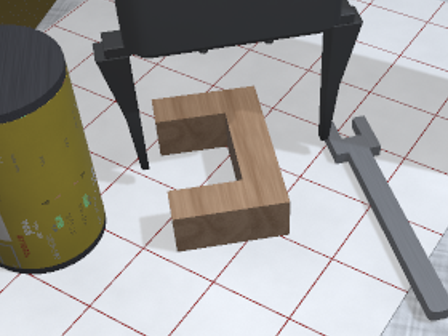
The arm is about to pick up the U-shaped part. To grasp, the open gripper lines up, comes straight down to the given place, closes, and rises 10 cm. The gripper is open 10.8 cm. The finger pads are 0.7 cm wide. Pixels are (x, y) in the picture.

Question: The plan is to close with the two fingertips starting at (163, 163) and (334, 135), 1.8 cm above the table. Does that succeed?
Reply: Yes
